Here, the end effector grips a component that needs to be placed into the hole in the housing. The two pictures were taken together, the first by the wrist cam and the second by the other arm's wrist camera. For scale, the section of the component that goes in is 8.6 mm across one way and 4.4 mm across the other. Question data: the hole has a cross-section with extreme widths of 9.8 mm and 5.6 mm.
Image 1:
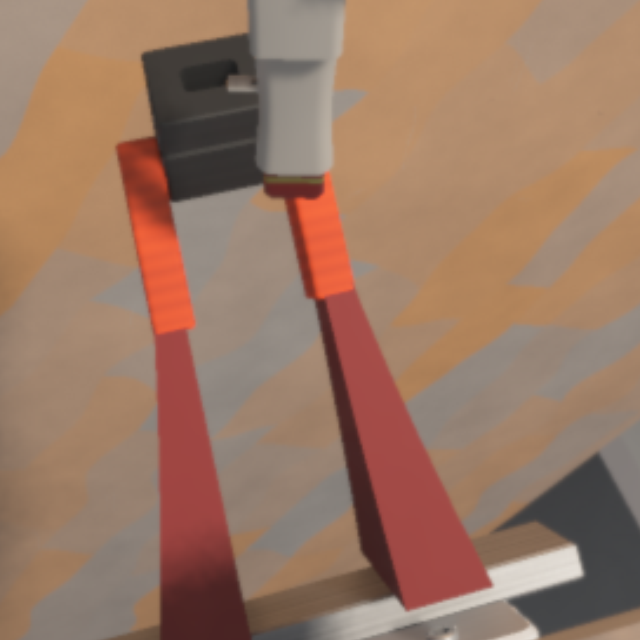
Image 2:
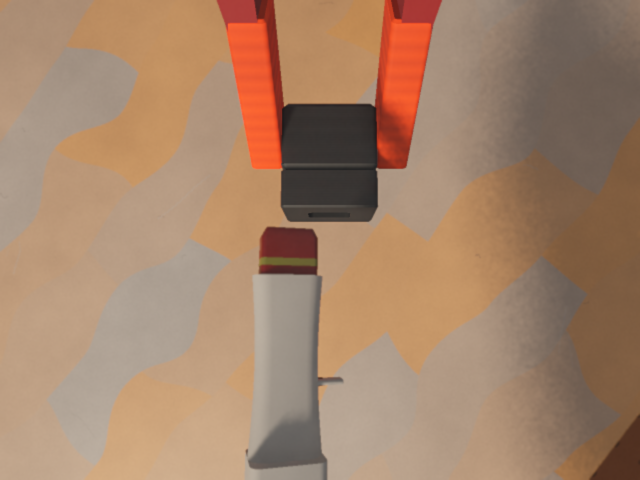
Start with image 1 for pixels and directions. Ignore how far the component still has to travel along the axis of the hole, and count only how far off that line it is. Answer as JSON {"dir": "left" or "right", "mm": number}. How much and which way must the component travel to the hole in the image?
{"dir": "left", "mm": 12.1}
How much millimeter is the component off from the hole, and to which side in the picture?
12.1 mm to the right
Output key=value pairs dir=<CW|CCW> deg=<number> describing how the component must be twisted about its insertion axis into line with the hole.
dir=CCW deg=15.6
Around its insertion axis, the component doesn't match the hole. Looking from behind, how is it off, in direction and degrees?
Clockwise by 15.6°
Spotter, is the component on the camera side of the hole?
Yes
